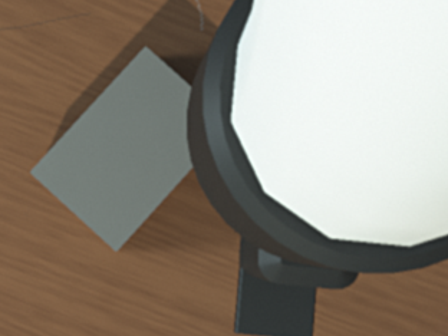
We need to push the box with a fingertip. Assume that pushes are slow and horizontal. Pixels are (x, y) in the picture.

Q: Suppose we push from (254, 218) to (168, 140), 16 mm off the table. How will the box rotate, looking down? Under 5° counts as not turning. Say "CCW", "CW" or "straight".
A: CCW
